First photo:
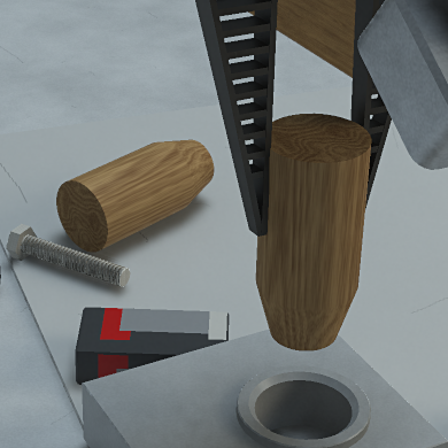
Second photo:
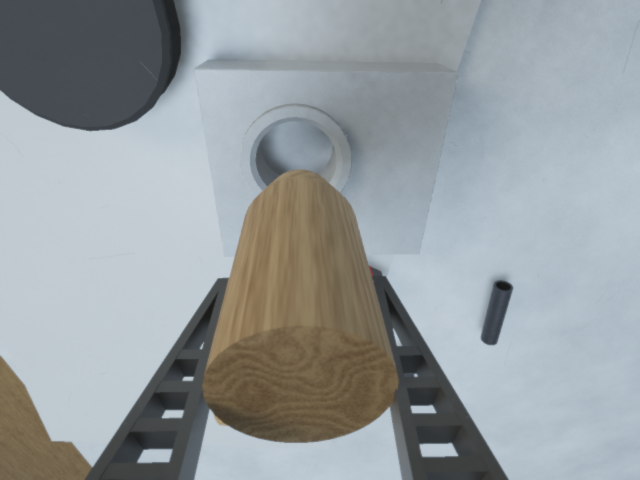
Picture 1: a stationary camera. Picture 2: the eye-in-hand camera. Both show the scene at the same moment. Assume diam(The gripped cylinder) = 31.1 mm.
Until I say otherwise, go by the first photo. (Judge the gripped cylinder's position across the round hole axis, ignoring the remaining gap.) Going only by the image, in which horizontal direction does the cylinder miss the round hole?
Leftward

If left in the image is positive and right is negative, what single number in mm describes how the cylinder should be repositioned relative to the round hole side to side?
-1.6 mm
